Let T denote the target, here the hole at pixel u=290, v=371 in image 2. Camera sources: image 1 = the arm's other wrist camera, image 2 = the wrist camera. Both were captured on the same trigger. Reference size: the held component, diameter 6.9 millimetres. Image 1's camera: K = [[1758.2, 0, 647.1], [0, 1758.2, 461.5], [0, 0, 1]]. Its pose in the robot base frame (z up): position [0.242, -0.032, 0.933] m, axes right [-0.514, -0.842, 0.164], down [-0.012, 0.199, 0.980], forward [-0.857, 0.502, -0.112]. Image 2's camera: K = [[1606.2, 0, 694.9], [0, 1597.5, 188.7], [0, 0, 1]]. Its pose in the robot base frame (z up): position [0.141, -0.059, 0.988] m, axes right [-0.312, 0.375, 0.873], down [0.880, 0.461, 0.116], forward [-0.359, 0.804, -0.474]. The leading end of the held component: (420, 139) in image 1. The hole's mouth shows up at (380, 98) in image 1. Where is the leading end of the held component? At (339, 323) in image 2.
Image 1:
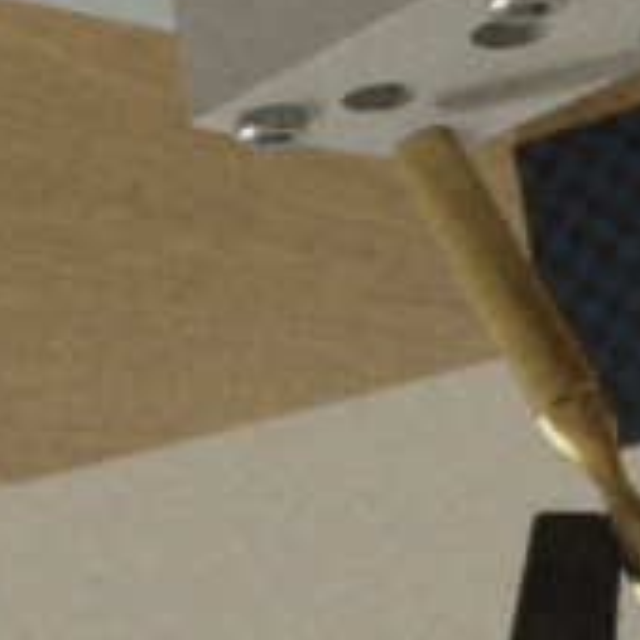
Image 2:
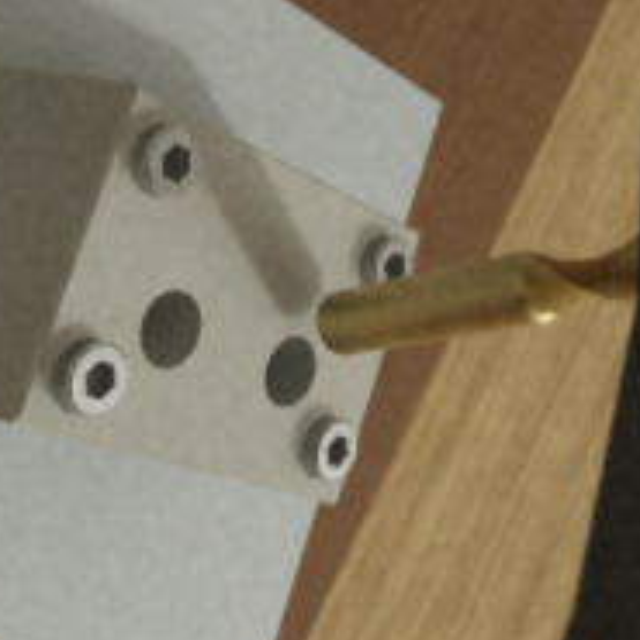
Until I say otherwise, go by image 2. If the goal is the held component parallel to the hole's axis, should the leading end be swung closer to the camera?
yes
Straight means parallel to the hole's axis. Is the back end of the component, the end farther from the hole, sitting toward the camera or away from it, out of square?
Toward the camera
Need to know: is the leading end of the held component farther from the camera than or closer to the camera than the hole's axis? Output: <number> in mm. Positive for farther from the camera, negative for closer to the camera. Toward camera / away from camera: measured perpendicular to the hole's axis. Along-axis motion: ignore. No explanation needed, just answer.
2.2
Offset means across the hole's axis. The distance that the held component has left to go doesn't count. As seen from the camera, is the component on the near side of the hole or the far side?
far
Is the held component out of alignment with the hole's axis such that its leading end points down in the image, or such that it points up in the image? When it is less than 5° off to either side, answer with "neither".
down
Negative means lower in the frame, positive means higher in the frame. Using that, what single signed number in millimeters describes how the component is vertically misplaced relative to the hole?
+5.9 mm
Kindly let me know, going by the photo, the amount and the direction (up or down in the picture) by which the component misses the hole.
Up, 5.9 mm
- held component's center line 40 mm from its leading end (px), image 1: (618, 491)
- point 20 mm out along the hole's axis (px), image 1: (411, 300)
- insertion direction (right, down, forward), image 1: [-0.16, -0.98, 0.11]
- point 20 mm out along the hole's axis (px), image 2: (446, 406)
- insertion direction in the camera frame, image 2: [-0.87, -0.12, 0.47]
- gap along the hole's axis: 2.9 mm
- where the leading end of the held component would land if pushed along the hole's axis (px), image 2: (318, 319)
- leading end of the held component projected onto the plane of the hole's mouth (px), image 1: (416, 111)
